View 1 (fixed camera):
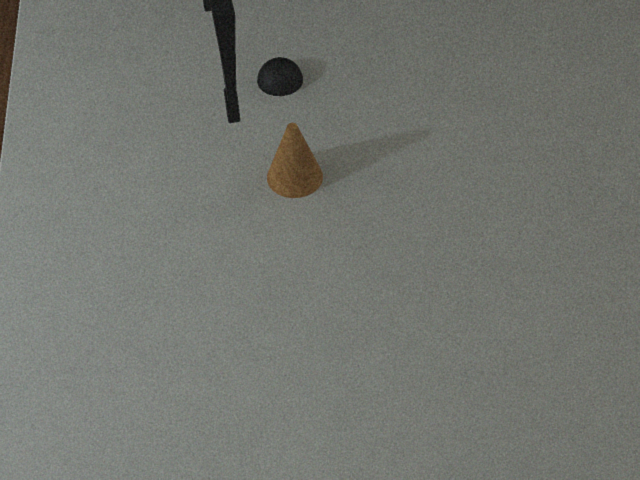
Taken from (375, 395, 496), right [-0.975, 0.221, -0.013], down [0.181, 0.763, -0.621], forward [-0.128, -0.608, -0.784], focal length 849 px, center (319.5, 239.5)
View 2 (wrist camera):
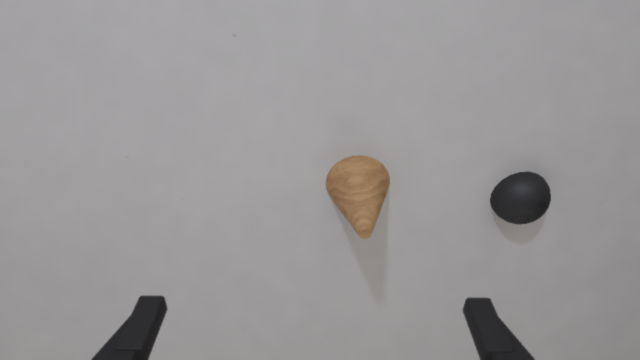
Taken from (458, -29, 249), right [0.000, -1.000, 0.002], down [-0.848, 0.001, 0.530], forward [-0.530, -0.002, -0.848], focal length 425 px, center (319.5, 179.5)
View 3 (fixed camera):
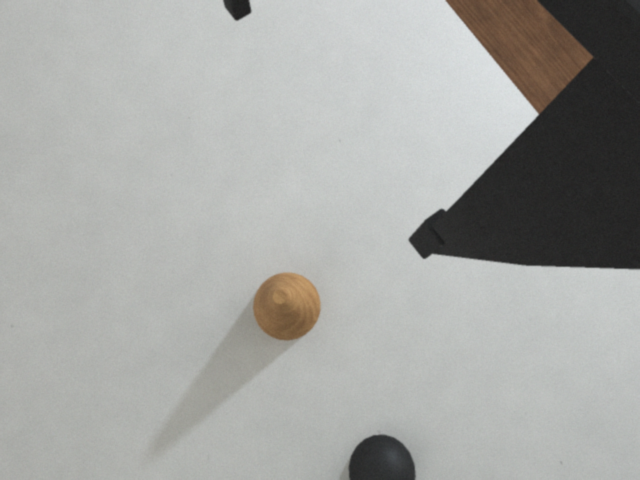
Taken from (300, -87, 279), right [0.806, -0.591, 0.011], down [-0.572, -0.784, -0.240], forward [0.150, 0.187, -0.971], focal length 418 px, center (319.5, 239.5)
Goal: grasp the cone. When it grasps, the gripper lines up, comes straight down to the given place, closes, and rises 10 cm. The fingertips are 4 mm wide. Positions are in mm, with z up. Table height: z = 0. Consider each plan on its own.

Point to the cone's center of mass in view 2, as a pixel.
(359, 196)

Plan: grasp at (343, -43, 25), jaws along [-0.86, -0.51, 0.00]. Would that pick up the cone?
No

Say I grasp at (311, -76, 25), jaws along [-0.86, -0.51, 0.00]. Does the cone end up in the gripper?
No
